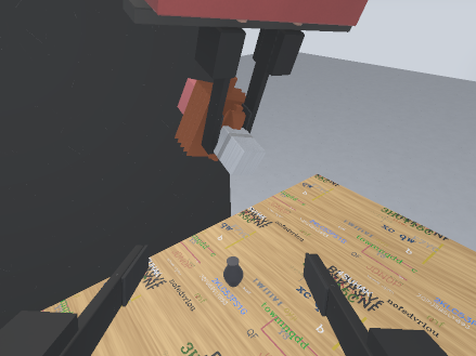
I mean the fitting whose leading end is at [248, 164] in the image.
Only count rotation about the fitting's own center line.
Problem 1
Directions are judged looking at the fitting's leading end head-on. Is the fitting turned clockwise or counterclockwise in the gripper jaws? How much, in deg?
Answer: 14 degrees clockwise
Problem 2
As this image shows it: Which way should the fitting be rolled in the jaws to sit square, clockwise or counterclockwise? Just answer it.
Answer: Counterclockwise
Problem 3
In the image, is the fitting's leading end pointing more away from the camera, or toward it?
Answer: Toward
